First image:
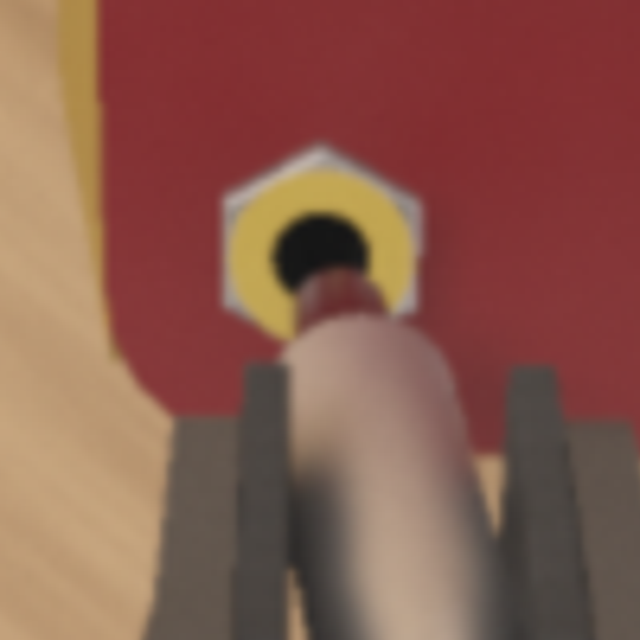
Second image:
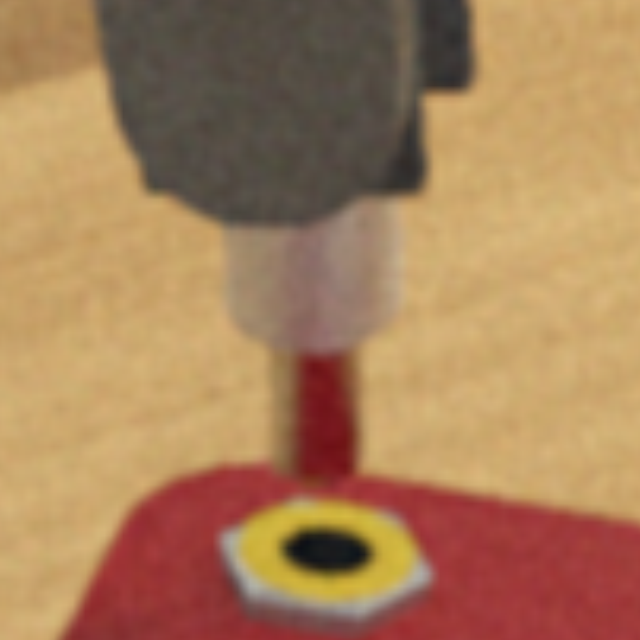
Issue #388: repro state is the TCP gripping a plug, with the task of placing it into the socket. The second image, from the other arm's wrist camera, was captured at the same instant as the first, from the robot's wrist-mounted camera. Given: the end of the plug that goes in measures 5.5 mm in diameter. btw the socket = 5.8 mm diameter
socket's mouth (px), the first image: (321, 258)
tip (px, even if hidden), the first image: (338, 309)
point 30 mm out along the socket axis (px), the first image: (324, 475)
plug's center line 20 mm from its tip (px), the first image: (379, 484)
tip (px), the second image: (318, 467)
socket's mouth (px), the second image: (326, 551)
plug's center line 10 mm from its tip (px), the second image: (314, 318)
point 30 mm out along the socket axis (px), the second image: (368, 75)
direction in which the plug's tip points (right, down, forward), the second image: [0.05, 0.72, 0.69]
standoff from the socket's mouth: 6.1 mm
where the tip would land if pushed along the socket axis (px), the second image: (311, 557)
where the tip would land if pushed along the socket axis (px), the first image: (336, 271)
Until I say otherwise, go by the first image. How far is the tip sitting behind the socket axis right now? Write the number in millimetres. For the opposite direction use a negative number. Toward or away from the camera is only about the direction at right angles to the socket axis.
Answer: 0.8
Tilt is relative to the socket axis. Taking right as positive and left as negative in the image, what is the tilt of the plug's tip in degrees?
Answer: -5.0°
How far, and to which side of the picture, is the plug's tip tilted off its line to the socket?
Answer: 5.0° to the left
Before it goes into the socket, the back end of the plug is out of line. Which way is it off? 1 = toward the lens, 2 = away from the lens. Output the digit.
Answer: 2
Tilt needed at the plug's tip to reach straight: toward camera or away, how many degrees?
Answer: Away, 4.7°
